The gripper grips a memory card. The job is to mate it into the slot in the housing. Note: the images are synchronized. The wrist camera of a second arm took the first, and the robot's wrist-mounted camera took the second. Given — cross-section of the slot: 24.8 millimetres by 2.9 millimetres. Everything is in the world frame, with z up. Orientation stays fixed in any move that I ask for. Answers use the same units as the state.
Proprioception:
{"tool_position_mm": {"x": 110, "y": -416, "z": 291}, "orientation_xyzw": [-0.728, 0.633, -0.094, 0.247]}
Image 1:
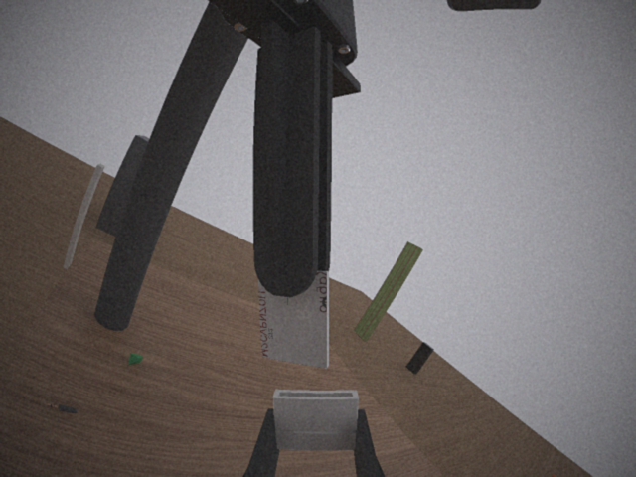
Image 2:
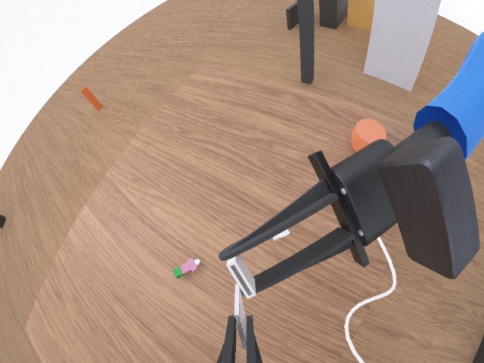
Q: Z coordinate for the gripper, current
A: 291 mm
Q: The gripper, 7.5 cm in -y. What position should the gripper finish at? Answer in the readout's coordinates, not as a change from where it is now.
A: {"x": 110, "y": -491, "z": 291}
